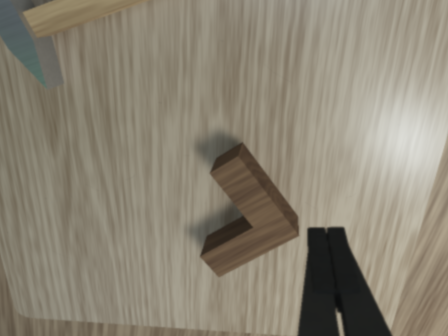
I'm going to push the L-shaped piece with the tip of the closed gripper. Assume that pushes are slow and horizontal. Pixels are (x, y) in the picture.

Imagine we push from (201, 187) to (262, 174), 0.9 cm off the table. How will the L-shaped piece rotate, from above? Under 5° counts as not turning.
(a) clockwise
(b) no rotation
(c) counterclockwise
a
